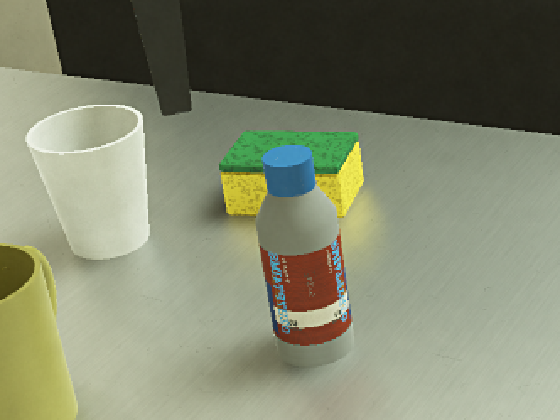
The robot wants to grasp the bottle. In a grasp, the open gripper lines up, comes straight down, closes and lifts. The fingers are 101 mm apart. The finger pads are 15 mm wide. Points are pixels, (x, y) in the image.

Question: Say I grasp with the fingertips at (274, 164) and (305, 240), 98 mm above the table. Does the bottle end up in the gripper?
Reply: Yes
